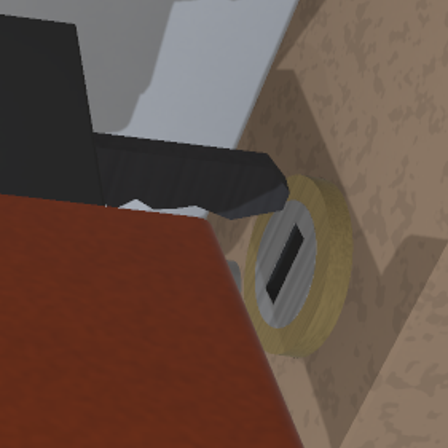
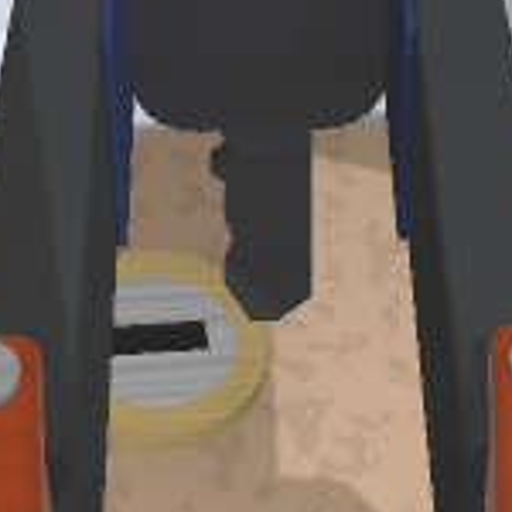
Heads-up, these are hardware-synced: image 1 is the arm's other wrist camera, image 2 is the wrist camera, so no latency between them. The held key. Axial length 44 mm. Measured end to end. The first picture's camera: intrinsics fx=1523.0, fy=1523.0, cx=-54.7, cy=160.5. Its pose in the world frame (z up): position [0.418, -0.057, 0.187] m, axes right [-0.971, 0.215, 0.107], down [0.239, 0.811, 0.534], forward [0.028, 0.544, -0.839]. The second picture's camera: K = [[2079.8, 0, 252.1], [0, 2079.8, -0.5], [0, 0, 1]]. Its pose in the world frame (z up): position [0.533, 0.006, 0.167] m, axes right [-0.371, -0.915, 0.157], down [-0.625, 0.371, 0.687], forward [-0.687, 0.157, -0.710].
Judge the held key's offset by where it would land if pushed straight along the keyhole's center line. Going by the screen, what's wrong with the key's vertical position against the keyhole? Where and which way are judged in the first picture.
It's high

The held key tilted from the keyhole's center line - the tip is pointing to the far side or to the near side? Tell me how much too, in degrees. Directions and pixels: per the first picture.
near side, 7 degrees

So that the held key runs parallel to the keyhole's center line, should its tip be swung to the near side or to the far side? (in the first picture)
far side

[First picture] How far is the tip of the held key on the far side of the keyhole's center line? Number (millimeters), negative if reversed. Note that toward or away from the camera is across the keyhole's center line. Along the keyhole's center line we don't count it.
-5.4

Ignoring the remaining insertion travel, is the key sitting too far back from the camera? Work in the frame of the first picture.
No.

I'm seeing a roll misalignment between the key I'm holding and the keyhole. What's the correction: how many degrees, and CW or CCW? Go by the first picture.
9° CCW

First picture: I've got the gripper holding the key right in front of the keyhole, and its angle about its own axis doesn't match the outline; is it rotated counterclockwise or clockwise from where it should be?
It's rotated 9° clockwise from where it should be.

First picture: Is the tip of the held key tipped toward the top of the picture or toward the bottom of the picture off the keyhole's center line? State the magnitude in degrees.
up, 3 degrees

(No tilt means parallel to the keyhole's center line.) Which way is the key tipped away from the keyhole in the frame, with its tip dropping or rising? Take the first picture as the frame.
rising

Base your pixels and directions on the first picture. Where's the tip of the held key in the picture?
(284, 193)

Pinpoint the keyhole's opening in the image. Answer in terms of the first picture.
(284, 263)

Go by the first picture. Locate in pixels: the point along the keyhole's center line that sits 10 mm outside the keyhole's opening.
(202, 250)

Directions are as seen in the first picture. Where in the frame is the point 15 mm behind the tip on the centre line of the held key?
(149, 177)

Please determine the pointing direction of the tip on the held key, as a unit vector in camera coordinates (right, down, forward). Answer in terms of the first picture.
[0.99, 0.12, 0.11]

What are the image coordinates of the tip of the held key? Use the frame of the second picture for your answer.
(264, 309)

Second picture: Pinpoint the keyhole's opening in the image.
(155, 338)

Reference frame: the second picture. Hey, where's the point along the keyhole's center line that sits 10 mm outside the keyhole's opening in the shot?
(163, 267)

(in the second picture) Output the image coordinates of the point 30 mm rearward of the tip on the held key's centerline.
(258, 56)

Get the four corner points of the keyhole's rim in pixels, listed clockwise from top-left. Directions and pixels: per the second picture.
(102, 326), (204, 320), (209, 349), (105, 356)

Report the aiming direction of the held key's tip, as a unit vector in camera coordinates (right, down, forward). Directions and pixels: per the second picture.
[0.02, 0.77, 0.64]

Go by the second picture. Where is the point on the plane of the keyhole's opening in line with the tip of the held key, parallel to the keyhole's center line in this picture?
(259, 337)

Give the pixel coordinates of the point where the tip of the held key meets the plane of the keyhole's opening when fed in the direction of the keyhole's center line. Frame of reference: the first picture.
(318, 199)

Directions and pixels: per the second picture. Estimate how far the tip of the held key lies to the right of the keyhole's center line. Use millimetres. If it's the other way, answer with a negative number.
9.2

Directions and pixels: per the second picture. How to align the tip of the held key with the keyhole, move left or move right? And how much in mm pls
left, 9.2 mm
